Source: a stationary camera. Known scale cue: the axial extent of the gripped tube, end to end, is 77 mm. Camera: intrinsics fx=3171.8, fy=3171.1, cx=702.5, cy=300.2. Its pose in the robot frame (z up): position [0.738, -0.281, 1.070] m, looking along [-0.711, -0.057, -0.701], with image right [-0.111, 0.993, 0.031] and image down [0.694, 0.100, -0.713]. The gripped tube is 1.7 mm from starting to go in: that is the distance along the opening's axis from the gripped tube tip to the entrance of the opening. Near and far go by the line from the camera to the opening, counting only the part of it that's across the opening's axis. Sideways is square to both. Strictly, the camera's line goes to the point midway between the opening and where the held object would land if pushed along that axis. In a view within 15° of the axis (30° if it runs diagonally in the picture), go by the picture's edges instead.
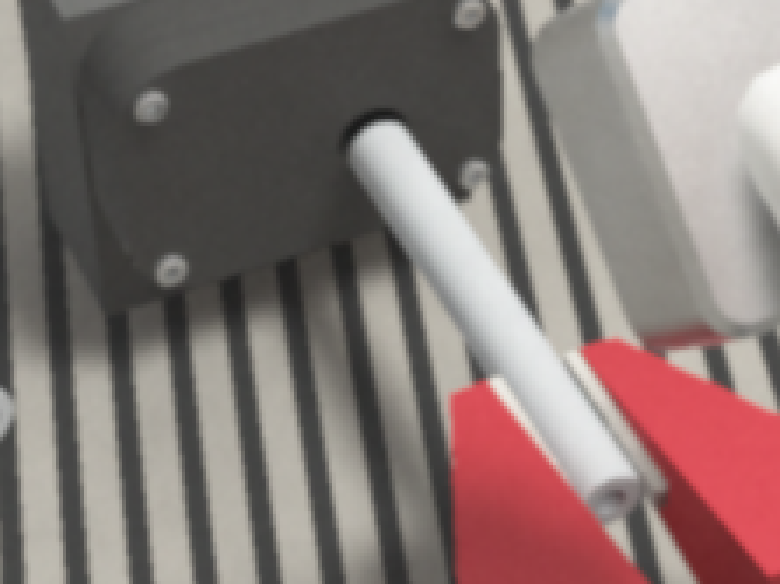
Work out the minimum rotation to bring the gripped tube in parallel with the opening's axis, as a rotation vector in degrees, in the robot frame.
[0, 0, 0]

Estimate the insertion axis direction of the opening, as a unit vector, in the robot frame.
[-0.83, -0.56, 0.00]

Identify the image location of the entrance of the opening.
(373, 138)

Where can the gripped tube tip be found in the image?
(378, 148)

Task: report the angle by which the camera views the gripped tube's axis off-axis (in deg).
46 degrees

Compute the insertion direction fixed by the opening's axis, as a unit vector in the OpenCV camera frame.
[-0.46, -0.63, 0.62]

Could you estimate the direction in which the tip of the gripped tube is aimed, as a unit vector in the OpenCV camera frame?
[-0.46, -0.63, 0.62]

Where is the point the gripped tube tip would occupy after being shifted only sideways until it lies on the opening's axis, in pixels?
(378, 145)

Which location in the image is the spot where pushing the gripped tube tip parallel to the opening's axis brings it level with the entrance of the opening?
(374, 141)

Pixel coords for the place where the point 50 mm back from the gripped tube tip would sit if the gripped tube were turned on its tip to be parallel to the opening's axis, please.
(523, 368)
